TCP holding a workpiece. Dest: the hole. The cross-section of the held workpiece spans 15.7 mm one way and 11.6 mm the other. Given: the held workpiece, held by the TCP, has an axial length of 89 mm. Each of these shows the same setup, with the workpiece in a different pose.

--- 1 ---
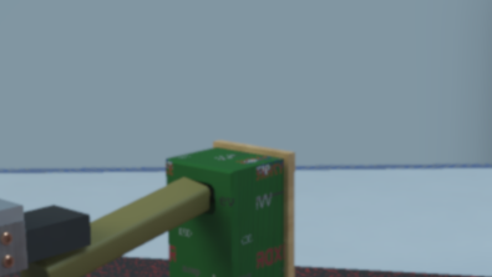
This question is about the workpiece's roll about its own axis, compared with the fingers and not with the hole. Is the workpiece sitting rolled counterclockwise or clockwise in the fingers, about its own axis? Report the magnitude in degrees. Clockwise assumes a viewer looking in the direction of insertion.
10.6° clockwise

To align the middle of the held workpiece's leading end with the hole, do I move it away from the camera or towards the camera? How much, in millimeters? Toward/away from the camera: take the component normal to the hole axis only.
0.7 mm away

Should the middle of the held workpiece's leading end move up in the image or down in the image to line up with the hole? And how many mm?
2.1 mm down

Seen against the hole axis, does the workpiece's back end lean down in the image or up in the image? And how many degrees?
8.6° down
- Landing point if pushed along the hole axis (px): [198, 192]

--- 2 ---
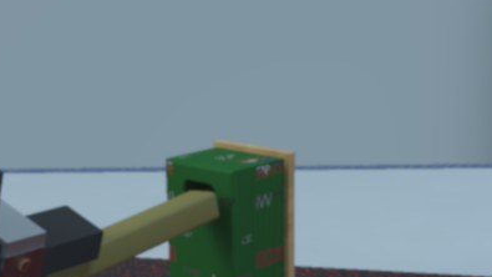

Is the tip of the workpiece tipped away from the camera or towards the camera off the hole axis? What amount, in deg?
2.1° towards

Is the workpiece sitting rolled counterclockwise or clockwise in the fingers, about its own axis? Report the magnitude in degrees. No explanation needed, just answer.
25.5° counterclockwise

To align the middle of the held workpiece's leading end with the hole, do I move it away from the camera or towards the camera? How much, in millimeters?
7.4 mm away

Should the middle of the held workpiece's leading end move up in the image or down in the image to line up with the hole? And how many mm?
3.1 mm up

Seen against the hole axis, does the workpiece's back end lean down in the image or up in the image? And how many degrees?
6.0° down
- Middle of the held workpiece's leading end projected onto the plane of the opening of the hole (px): [212, 201]
